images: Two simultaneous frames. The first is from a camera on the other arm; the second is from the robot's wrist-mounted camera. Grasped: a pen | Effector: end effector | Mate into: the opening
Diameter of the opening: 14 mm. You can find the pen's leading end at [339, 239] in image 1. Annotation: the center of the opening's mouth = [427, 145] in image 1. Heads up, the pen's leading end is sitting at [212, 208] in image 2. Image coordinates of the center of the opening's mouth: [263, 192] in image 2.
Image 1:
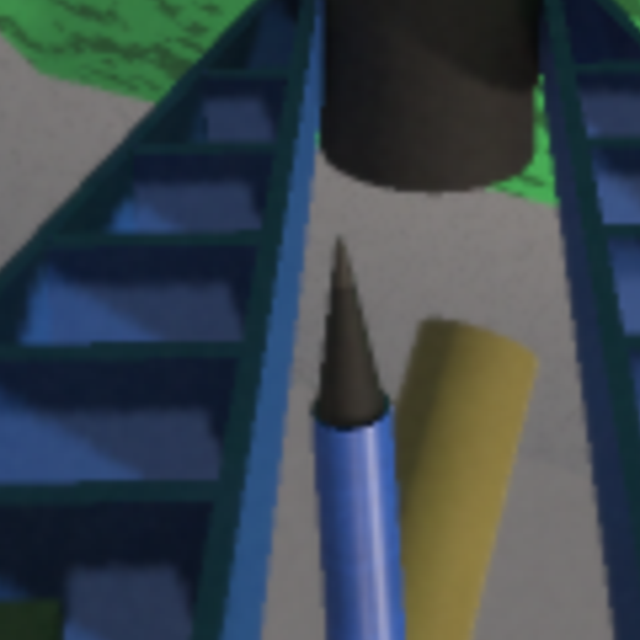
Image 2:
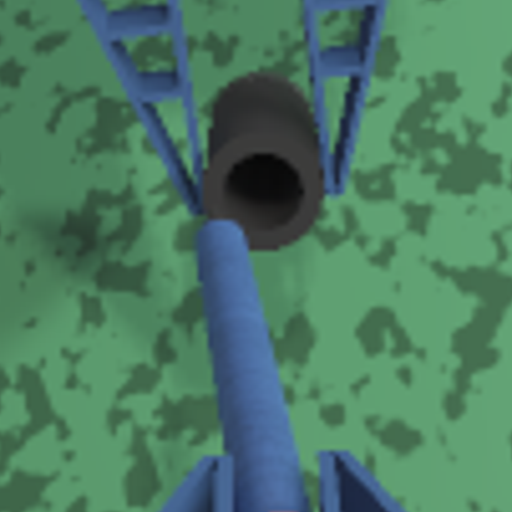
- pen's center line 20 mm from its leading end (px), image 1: [352, 427]
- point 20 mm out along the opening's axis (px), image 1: [421, 339]
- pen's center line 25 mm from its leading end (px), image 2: [222, 260]
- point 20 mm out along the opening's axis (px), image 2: [263, 227]
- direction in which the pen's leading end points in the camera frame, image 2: [-0.12, -0.24, 0.96]
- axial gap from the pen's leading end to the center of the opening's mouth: 9.3 mm
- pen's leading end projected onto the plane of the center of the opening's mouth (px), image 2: [214, 192]
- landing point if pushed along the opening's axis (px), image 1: [342, 148]
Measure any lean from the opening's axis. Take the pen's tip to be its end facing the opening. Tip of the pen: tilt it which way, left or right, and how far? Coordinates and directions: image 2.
5° to the right
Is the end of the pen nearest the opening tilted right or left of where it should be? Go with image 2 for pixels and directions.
left
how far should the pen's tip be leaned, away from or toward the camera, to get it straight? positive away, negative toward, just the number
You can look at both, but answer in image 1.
+2°
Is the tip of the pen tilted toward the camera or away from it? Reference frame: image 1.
toward
